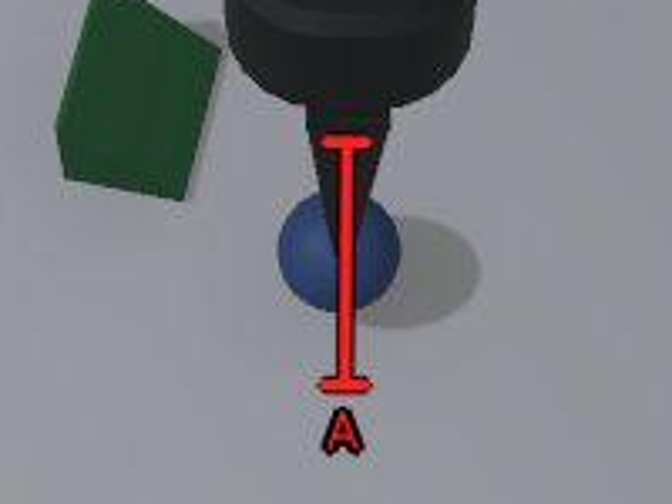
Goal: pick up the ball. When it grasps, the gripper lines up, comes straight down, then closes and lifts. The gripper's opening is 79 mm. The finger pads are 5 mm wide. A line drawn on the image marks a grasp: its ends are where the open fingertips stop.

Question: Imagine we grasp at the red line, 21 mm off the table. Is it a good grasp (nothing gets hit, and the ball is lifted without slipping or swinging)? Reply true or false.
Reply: true
